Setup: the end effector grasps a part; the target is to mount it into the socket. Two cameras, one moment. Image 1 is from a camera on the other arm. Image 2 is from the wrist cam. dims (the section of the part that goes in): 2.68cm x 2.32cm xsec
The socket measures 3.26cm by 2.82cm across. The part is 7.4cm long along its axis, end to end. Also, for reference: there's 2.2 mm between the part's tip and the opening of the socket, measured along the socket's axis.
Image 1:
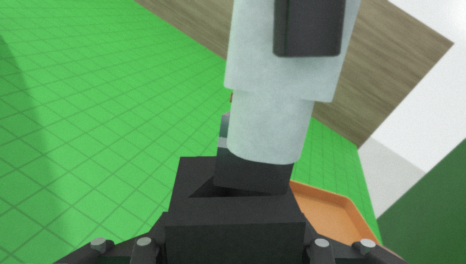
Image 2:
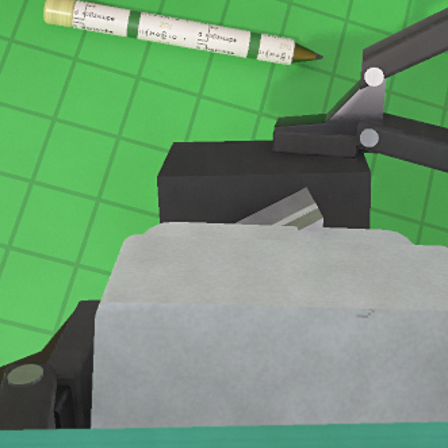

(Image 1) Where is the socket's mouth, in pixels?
[231, 183]

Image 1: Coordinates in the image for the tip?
[249, 178]

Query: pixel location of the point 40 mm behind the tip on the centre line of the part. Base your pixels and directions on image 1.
[268, 77]

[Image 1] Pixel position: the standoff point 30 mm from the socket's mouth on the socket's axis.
[232, 109]

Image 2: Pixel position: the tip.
[268, 240]

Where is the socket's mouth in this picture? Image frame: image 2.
[266, 262]

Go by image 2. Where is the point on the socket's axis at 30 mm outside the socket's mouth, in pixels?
[264, 328]

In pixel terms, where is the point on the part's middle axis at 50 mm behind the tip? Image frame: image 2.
[291, 328]

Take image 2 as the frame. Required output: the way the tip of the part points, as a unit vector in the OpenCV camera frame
[-0.12, -0.14, 0.98]

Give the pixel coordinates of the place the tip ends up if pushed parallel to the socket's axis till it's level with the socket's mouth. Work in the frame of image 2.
[268, 236]

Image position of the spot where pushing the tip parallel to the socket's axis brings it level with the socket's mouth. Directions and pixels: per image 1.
[248, 183]

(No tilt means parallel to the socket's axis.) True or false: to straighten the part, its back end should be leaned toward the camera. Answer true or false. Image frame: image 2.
false

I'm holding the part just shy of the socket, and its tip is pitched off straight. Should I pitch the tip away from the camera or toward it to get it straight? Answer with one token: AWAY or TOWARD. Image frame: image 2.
TOWARD

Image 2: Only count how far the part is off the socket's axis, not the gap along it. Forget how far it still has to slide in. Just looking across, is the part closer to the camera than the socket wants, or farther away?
closer

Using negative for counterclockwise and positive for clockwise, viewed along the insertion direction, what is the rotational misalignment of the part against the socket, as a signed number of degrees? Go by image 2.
+5.5°

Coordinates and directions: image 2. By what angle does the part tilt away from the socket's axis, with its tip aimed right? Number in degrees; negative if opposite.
-4.7

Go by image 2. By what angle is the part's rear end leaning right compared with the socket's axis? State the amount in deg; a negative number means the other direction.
4.7

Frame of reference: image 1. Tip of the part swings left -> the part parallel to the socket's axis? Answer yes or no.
no
